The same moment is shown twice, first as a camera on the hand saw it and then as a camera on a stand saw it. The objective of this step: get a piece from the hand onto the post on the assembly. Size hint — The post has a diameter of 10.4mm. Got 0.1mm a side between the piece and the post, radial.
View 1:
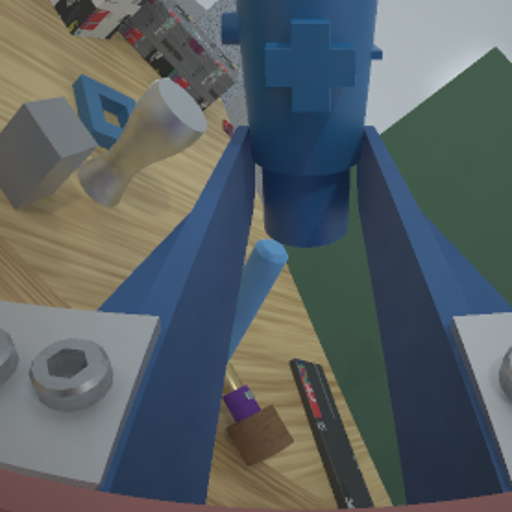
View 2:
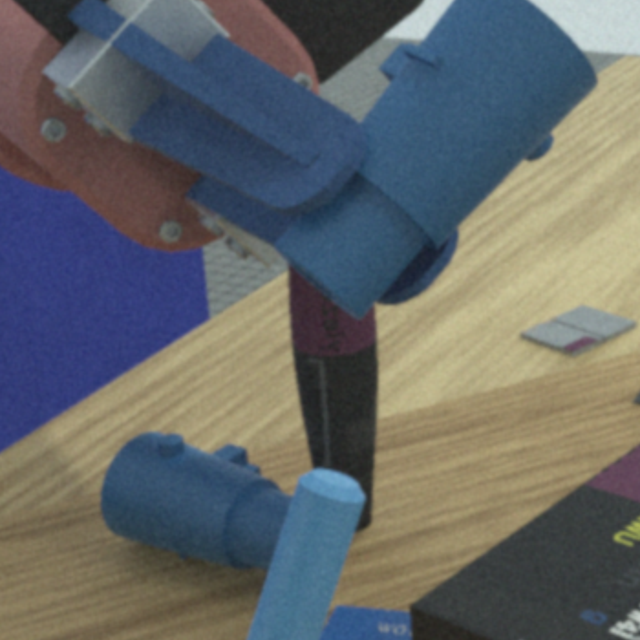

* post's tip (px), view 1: [274, 246]
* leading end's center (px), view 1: [306, 226]
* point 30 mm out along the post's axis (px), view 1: [321, 160]
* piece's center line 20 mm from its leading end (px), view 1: [306, 140]
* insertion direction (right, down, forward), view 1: [-0.44, 0.82, 0.36]
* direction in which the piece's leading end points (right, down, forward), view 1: [0.00, 0.93, 0.37]
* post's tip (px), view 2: [335, 478]
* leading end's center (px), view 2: [316, 283]
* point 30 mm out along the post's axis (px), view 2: [396, 289]
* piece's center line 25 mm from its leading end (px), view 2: [416, 168]
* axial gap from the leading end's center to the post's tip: 23.8 mm
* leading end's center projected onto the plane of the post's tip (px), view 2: [272, 420]
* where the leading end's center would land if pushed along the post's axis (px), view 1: [263, 301]
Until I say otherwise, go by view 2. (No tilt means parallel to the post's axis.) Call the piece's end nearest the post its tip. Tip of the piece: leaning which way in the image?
Left
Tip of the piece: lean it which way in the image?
Right
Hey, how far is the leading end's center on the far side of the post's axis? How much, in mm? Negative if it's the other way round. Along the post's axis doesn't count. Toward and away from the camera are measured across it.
22.2
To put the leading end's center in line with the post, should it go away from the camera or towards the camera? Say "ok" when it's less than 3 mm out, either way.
towards
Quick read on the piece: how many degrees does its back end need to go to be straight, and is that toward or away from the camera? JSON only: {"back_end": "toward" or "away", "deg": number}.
{"back_end": "toward", "deg": 13}
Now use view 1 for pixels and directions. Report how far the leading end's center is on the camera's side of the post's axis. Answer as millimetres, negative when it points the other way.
24.9
